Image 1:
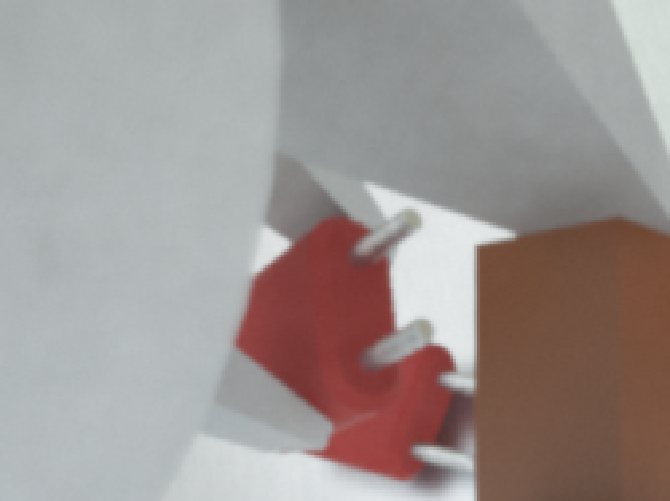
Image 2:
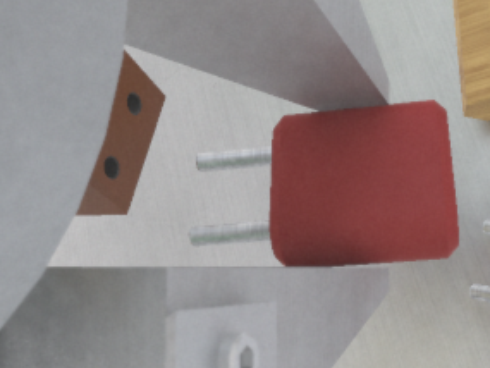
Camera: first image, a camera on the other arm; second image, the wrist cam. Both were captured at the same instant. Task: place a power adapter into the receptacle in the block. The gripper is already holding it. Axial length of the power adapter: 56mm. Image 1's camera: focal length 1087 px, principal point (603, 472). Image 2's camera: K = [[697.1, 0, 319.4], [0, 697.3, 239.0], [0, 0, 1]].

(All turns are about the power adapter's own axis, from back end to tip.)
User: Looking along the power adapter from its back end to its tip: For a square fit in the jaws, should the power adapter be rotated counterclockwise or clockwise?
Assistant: counterclockwise
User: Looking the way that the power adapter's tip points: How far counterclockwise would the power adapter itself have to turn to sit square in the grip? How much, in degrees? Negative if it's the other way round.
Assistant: 25
